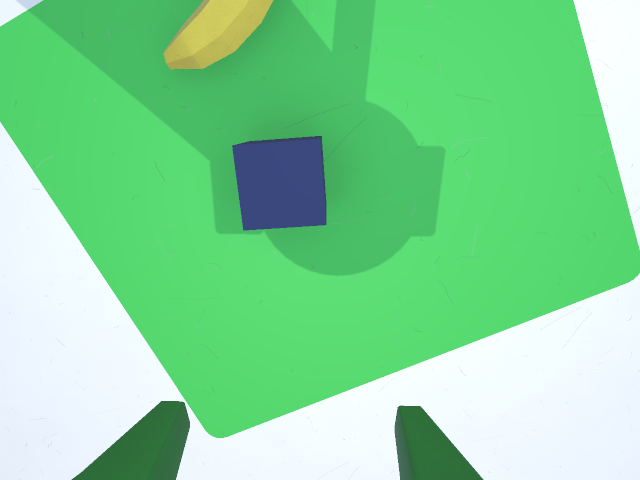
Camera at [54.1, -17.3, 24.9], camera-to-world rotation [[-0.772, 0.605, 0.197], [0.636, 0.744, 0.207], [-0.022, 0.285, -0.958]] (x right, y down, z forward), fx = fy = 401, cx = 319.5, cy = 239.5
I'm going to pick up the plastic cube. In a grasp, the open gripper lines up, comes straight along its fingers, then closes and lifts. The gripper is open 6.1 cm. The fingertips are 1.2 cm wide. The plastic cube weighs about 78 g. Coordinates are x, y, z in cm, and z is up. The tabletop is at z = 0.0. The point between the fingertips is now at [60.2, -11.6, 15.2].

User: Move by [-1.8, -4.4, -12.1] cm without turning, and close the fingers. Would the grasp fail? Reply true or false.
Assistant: false

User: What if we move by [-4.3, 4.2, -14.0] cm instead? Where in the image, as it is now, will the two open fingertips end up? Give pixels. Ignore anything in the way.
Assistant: [358, 265] and [455, 267]

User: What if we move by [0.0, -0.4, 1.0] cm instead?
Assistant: [165, 430] and [393, 434]

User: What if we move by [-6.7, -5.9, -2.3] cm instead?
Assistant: [236, 99] and [451, 100]

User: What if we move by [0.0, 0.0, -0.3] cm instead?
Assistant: [190, 405] and [394, 410]
